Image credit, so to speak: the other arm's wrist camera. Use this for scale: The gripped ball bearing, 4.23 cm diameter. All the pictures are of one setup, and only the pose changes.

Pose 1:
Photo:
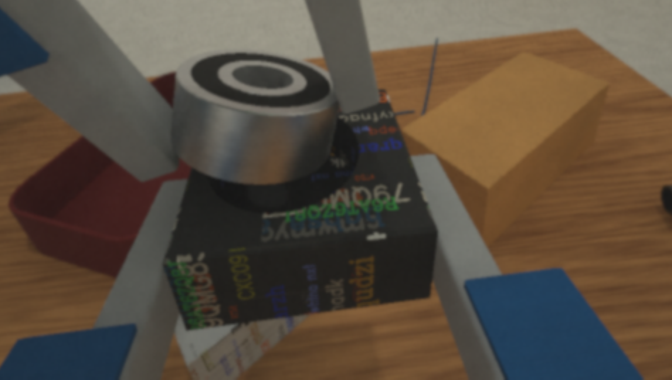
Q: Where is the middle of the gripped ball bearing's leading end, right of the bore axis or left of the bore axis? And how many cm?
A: left, 0.74 cm
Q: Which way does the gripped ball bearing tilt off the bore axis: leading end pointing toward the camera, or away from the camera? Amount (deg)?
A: toward, 8.5°
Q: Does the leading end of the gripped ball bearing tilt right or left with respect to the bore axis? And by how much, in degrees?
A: left, 15.2°
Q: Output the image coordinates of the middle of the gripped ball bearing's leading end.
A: (254, 135)
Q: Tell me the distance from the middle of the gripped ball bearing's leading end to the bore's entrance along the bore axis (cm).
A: 0.65 cm

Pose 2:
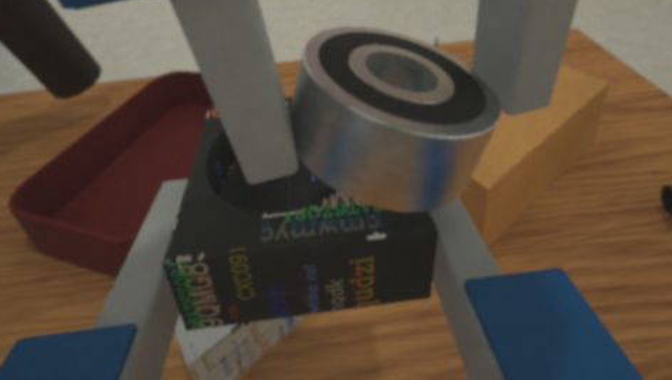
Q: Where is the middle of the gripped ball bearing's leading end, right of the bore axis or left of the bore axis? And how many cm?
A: right, 2.41 cm
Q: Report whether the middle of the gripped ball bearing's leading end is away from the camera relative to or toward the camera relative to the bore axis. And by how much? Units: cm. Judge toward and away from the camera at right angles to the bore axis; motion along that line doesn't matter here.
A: toward, 1.70 cm
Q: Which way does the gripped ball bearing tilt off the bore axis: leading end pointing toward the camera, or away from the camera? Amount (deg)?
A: toward, 1.3°
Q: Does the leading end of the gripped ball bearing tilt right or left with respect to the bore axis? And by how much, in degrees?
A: left, 15.5°
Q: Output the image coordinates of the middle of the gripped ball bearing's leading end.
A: (378, 135)
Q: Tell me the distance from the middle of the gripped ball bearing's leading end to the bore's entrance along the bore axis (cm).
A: 1.75 cm

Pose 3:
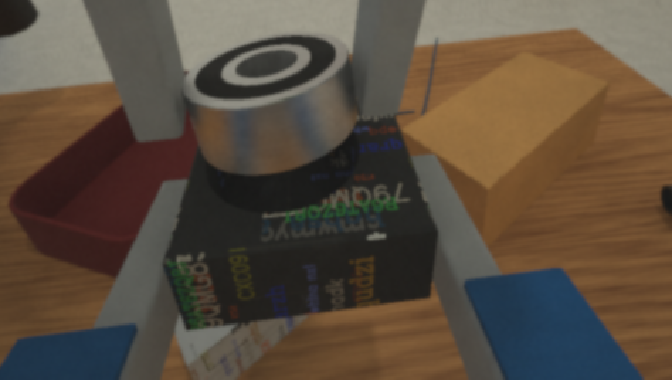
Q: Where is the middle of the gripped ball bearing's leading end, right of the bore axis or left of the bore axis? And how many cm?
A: right, 0.01 cm
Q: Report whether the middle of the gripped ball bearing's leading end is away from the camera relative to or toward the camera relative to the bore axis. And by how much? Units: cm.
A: 0.00 cm
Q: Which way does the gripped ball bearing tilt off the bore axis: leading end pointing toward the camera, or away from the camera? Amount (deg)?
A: toward, 6.4°
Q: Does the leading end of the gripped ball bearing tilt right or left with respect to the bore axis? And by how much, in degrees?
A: right, 5.6°
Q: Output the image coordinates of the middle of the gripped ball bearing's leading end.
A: (280, 120)
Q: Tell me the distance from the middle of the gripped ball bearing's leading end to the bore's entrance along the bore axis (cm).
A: 1.04 cm

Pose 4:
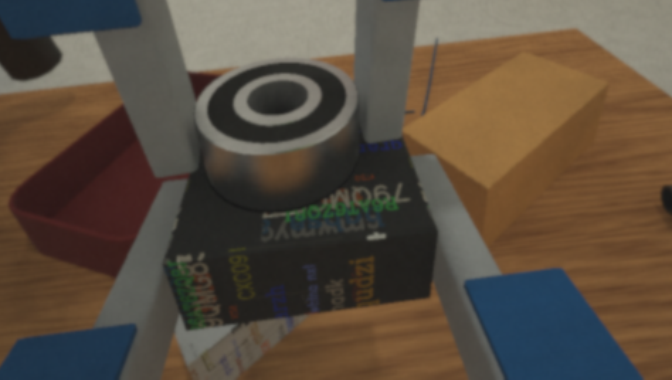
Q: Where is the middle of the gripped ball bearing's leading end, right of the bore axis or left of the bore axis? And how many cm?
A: right, 0.02 cm
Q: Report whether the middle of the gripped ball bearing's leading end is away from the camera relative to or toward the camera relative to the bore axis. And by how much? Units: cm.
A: toward, 0.01 cm
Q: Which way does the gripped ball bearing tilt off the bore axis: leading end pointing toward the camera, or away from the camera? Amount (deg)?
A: toward, 0.1°
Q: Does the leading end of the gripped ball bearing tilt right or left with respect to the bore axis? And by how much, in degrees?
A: 0.0°
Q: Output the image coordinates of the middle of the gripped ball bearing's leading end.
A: (284, 148)
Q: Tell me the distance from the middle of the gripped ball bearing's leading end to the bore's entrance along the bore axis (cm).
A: 0.08 cm

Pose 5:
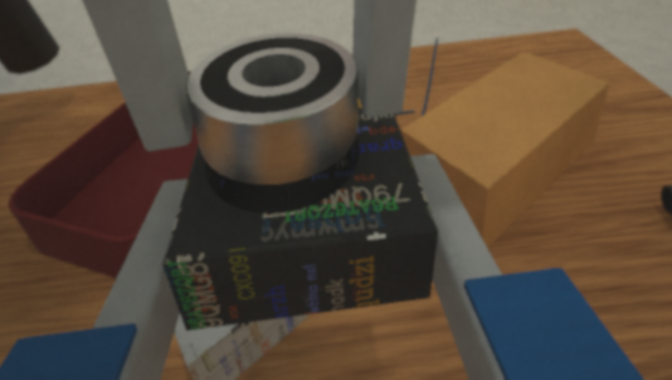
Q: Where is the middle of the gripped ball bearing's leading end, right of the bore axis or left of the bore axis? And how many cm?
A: 0.00 cm
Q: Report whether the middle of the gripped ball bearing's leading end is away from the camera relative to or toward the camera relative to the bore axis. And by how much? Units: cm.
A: 0.00 cm
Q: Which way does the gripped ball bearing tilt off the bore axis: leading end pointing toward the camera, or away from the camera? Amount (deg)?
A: 0.0°
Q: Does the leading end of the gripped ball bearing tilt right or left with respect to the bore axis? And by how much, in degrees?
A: 0.0°
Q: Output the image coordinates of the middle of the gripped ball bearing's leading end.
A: (280, 124)
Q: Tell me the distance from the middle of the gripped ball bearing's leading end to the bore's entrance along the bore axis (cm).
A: 0.92 cm

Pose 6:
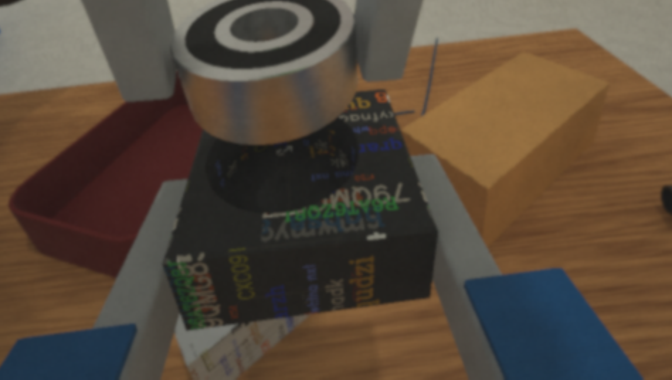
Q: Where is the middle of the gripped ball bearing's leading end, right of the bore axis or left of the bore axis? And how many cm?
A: 0.00 cm
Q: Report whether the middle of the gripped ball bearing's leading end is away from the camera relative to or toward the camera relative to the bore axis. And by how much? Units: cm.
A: 0.00 cm
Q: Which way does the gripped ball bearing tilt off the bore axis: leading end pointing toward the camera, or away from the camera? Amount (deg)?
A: away, 4.7°
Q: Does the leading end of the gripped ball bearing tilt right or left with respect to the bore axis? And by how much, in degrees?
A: right, 3.0°
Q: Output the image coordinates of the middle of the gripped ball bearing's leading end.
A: (275, 82)
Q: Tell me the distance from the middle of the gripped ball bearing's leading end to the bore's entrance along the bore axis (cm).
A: 2.27 cm
